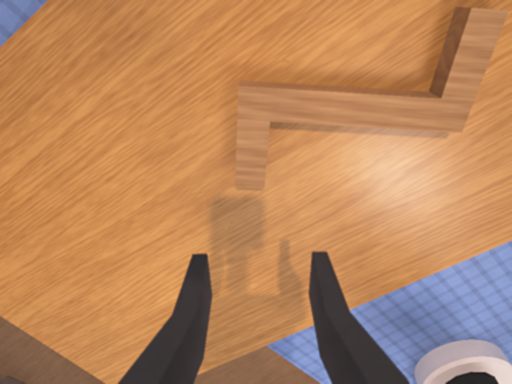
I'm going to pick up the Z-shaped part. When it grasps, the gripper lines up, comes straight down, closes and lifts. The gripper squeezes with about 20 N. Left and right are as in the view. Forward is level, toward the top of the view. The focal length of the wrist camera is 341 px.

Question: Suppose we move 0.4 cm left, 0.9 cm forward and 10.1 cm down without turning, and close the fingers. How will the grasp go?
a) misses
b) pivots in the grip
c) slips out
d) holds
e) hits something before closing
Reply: d

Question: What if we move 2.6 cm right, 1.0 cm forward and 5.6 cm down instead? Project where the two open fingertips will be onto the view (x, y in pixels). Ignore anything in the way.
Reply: [269, 187] and [345, 186]

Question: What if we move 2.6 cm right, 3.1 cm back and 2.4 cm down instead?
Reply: [269, 286] and [348, 285]

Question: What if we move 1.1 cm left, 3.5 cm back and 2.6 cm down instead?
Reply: [198, 290] and [276, 288]

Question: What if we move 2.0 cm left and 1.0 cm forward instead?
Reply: [158, 257] and [262, 255]

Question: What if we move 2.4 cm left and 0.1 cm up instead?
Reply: [151, 277] and [251, 276]

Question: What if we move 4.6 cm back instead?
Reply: [216, 347] and [302, 345]

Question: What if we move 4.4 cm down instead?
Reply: [219, 215] and [298, 213]
